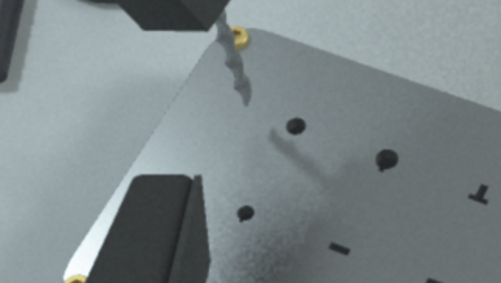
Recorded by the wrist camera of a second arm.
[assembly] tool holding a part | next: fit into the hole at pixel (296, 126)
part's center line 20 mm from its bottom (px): (229,51)
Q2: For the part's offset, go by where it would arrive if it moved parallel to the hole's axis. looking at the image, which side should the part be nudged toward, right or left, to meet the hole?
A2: right
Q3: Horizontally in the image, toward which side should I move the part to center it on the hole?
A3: The right.
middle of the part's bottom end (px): (246,98)
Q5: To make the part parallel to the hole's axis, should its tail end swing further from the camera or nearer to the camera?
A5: further
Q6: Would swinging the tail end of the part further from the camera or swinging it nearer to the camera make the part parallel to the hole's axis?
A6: further
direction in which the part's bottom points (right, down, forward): [0.06, 0.52, 0.85]
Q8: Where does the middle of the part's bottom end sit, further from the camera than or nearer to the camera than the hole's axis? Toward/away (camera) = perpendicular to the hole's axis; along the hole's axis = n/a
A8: further
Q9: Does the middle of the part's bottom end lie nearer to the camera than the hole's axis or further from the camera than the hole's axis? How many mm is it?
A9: further, 3.6 mm
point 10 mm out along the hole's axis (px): (291,101)
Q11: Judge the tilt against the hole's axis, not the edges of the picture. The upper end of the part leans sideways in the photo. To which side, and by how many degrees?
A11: Left, 3°
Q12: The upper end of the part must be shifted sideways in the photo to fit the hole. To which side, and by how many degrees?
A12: Right, 3°
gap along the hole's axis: 9.8 mm
